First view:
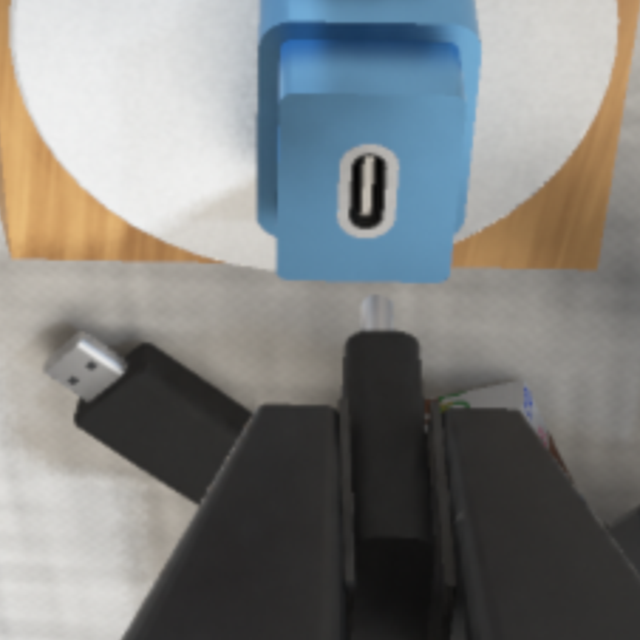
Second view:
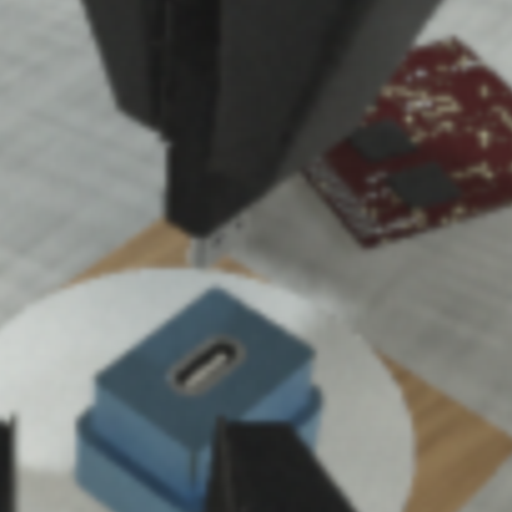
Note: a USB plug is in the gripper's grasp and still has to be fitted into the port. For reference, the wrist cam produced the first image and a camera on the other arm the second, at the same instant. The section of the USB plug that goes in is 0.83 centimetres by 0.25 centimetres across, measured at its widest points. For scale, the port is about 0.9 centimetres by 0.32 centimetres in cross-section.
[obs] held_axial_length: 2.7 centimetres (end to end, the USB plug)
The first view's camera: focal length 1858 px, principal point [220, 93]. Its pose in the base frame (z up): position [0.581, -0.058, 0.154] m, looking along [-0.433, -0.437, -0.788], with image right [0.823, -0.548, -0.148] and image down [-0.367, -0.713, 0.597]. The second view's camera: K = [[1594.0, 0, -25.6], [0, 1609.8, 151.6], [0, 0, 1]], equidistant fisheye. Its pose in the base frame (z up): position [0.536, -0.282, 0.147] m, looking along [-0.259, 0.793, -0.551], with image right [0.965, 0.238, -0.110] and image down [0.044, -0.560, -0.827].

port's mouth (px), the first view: [367, 191]
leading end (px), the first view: [375, 329]
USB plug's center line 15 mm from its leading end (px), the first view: [382, 467]
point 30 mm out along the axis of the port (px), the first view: [380, 441]
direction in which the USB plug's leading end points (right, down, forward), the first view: [0.03, -0.60, 0.80]
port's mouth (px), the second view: [206, 365]
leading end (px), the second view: [217, 250]
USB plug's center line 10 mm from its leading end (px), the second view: [224, 178]
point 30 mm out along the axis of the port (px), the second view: [226, 160]
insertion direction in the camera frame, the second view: [0.03, 0.78, 0.62]
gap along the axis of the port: 17.6 mm
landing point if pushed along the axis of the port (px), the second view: [206, 365]
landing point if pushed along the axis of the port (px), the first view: [367, 191]
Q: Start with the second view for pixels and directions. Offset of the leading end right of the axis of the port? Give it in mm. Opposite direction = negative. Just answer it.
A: 0.0
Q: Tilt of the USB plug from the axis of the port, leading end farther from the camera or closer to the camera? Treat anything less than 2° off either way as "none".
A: none
